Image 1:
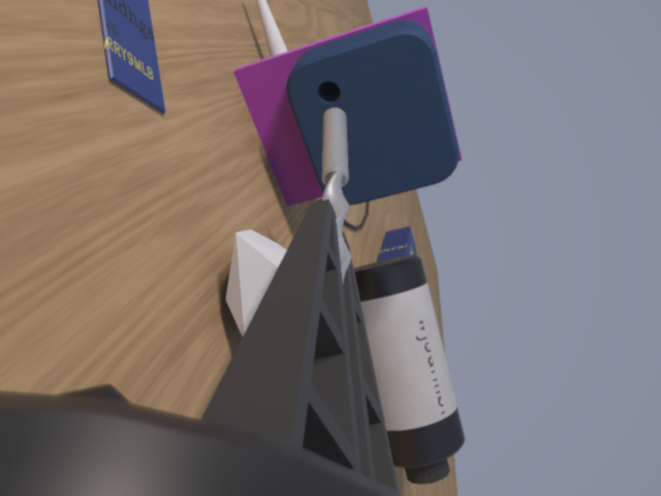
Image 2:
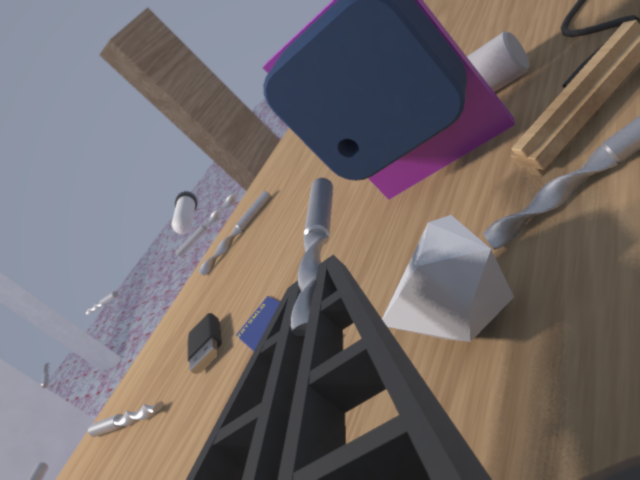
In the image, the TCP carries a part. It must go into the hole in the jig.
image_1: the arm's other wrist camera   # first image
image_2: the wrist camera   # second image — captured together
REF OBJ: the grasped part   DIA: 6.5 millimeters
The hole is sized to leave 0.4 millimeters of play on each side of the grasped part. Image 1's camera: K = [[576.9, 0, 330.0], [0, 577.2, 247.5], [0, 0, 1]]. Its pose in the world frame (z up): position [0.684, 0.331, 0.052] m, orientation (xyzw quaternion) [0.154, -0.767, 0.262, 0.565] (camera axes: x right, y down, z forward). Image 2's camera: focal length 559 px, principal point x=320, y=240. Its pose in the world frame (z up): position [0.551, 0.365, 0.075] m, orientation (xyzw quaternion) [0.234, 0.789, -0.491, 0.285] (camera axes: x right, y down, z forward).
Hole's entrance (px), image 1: x=328, y=92
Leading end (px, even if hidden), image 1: x=334, y=116
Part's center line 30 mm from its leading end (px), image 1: x=335, y=182
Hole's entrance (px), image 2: x=348, y=148
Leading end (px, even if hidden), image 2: x=322, y=186
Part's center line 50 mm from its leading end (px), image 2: x=310, y=287
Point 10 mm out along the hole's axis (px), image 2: x=342, y=164
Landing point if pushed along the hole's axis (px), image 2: x=340, y=139
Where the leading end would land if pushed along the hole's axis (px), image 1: x=340, y=89
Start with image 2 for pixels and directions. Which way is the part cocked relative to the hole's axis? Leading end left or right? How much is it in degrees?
Left, 7°
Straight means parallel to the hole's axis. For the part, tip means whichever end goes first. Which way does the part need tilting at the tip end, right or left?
Right
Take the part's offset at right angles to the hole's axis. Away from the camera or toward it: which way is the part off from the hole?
toward
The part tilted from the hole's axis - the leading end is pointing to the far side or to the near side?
Far side
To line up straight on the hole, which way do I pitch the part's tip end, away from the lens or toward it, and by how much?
Toward the lens, 12°
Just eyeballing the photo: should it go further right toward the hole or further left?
It should go further right.
